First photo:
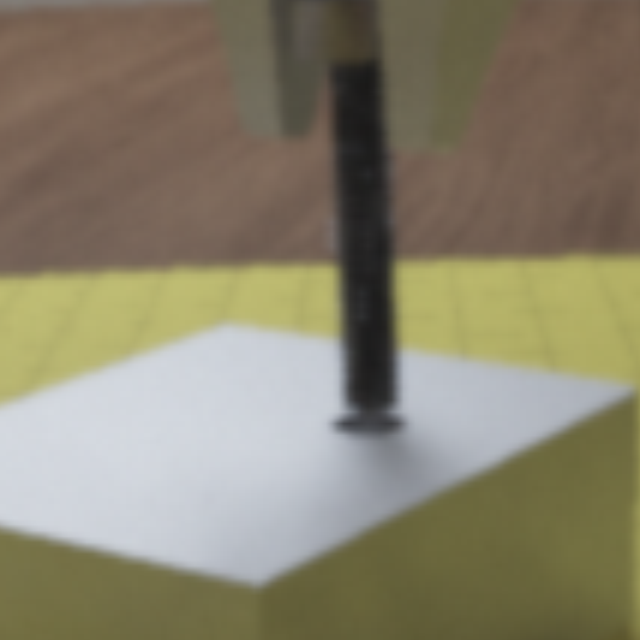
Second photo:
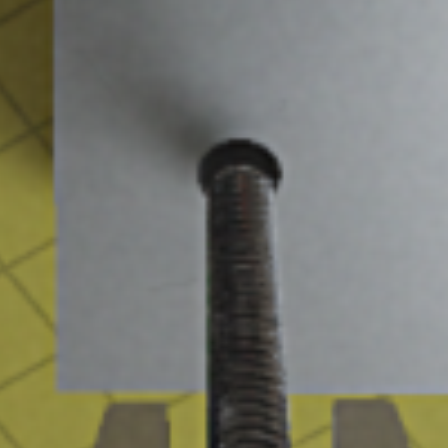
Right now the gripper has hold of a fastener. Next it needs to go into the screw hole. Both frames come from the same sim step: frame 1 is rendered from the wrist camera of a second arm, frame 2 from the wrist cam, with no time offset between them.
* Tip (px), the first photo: [371, 405]
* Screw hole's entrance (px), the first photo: [368, 423]
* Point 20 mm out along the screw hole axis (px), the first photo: [359, 213]
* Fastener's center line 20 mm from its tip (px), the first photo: [363, 194]
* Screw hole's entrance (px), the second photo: [239, 175]
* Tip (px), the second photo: [239, 192]
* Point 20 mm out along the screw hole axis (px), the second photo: [247, 357]
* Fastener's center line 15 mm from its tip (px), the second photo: [244, 327]
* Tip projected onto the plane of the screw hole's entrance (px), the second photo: [239, 180]
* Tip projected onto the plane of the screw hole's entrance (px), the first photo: [371, 422]
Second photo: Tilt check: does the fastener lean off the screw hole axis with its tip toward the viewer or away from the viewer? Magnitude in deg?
0°
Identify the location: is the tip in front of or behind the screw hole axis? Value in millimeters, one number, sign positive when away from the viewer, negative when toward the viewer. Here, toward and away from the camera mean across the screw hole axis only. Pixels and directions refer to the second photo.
+0.5
